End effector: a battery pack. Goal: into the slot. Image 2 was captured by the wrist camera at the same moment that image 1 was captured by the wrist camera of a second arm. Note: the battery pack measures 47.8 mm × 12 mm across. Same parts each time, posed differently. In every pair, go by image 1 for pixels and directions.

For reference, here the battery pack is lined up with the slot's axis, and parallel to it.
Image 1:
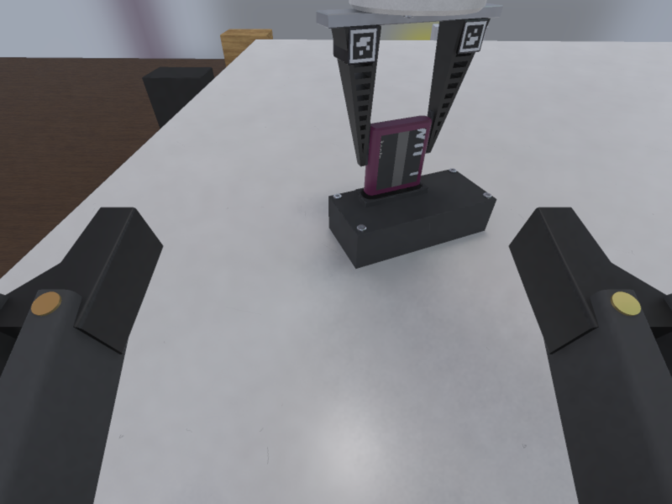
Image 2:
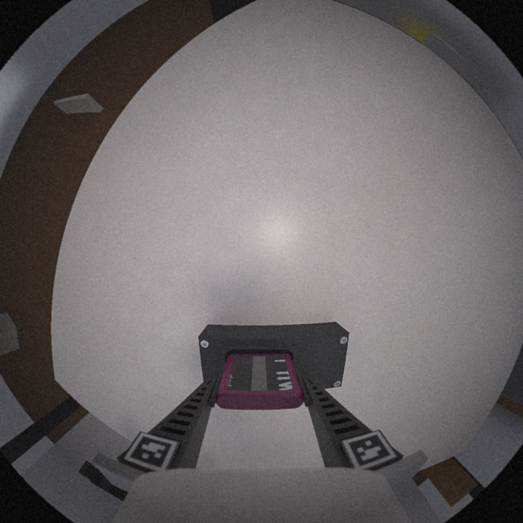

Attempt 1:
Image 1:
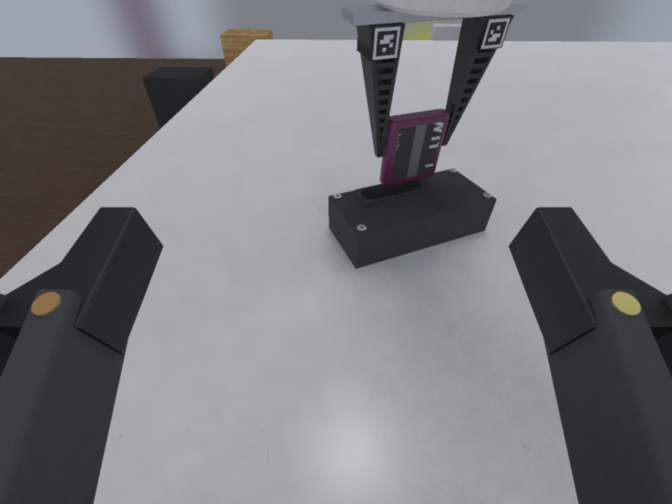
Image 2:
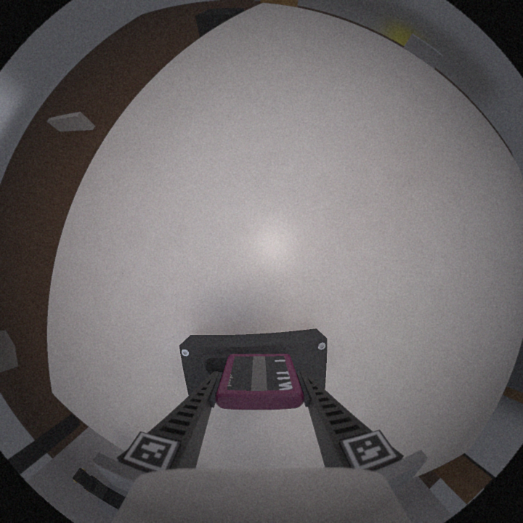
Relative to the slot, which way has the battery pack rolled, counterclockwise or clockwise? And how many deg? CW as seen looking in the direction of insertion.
Clockwise, 3 degrees
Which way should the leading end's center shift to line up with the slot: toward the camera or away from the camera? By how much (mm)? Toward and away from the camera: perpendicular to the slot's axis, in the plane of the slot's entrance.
Toward, 15.4 mm
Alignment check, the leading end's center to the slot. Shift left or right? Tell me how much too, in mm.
Left, 10.6 mm
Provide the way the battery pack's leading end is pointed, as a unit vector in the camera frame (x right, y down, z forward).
[-0.01, 0.70, 0.72]

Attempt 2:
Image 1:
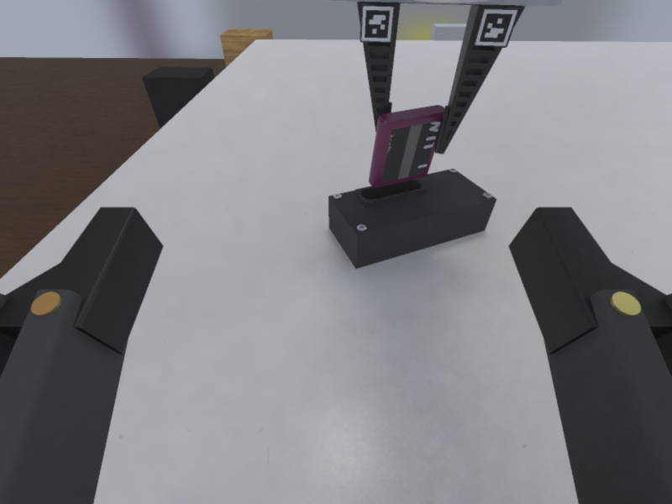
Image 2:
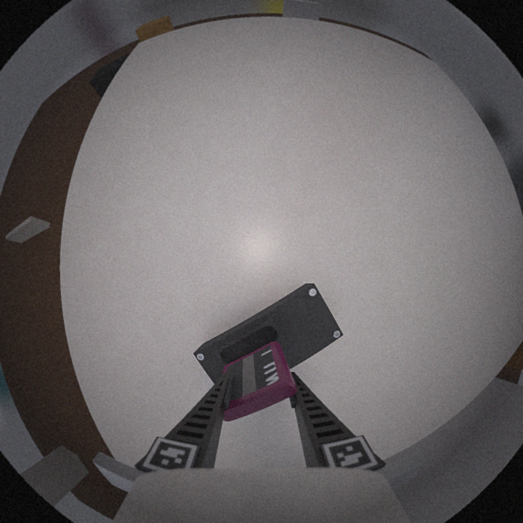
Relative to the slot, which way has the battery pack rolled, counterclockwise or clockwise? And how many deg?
Clockwise, 1 degree
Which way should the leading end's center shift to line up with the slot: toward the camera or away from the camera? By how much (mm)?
Away, 5.6 mm
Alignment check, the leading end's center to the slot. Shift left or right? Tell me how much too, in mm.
Left, 3.6 mm
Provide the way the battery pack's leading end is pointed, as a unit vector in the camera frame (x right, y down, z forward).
[-0.05, 0.62, 0.79]

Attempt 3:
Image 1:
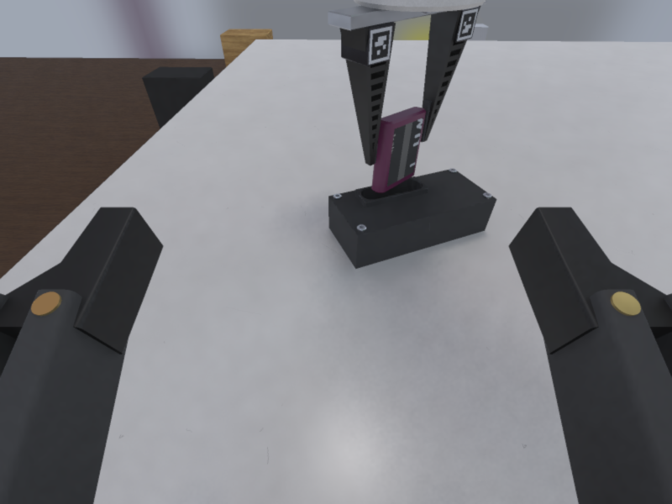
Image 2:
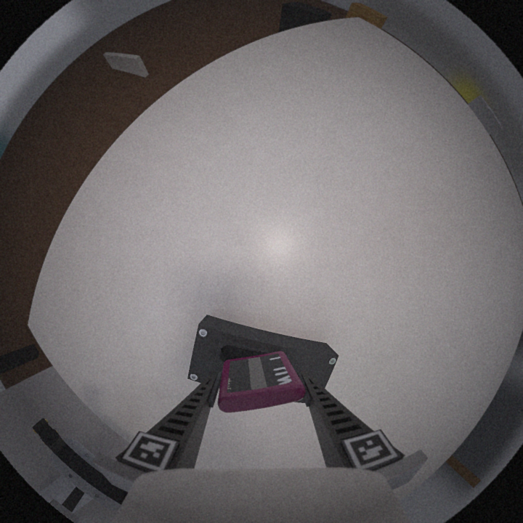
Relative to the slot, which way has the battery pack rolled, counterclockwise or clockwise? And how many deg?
Counterclockwise, 24 degrees
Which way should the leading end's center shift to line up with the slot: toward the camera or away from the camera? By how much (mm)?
Toward, 2.4 mm
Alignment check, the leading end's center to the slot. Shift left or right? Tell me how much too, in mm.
Left, 0.7 mm
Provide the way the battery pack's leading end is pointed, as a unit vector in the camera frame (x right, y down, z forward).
[-0.02, 0.78, 0.62]

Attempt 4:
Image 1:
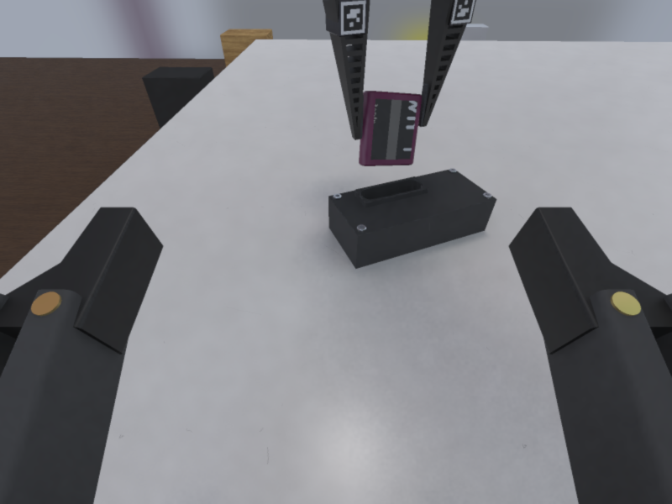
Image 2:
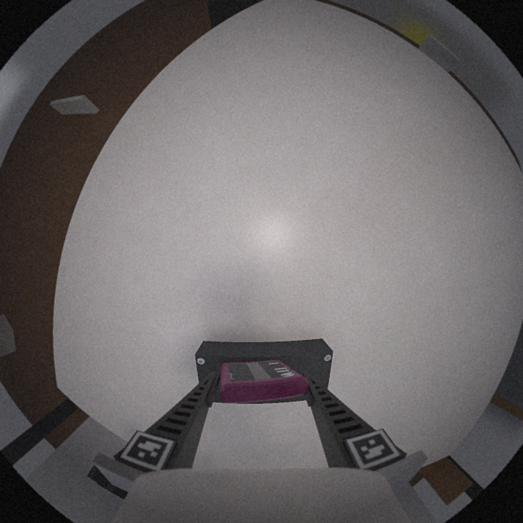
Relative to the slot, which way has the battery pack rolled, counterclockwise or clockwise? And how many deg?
0 degrees
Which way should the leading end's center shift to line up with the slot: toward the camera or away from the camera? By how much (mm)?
Toward, 13.3 mm
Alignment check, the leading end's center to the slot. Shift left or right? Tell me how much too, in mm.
Right, 6.7 mm
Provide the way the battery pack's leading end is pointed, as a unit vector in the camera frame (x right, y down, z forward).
[-0.04, 0.92, 0.39]

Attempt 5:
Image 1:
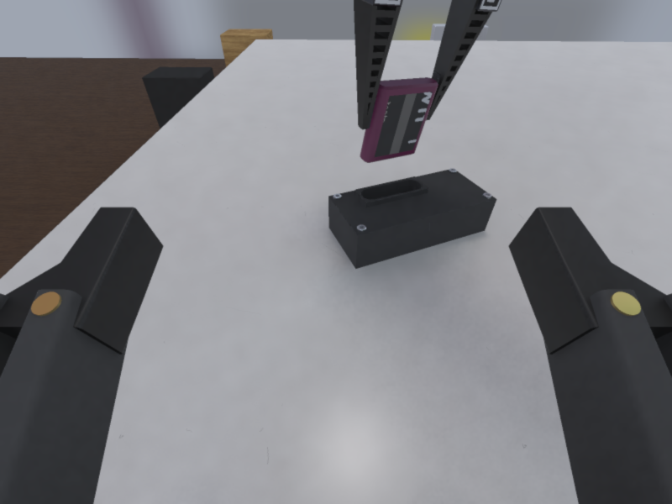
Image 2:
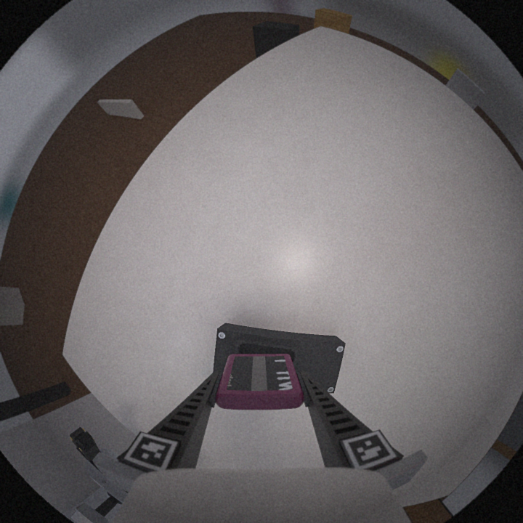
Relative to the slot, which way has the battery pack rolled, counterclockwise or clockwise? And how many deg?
Counterclockwise, 8 degrees
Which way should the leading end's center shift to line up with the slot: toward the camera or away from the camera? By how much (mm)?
Toward, 1.4 mm
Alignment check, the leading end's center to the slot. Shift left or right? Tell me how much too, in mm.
Right, 6.2 mm
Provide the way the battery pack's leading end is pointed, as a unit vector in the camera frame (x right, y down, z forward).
[-0.14, 0.68, 0.72]
